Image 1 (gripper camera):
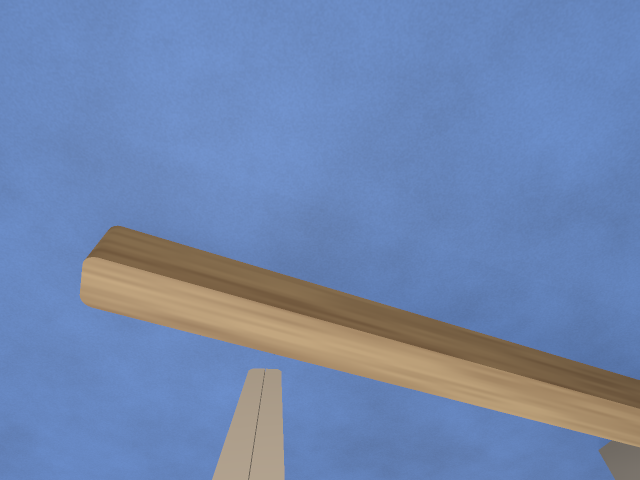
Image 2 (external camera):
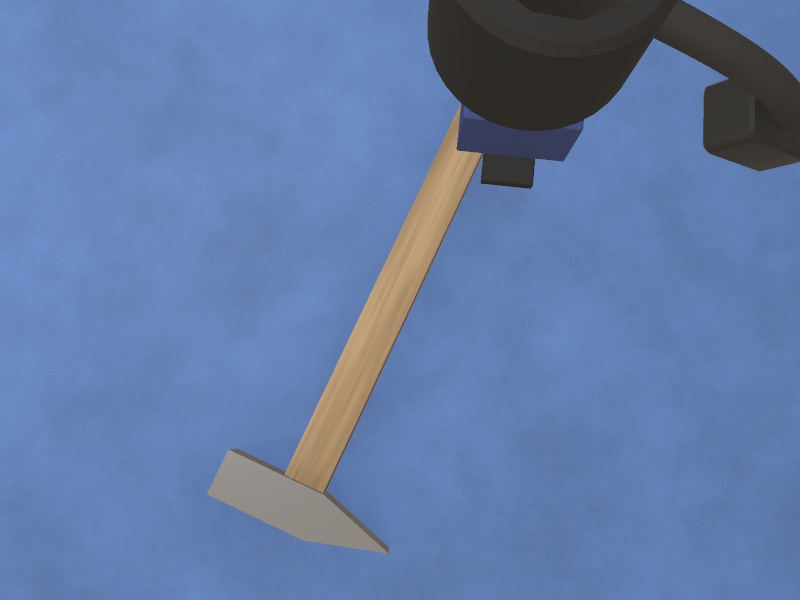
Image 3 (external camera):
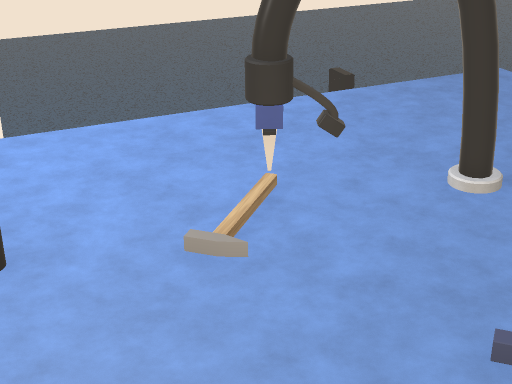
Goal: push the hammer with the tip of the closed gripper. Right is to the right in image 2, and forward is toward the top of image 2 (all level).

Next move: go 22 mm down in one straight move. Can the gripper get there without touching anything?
Yes
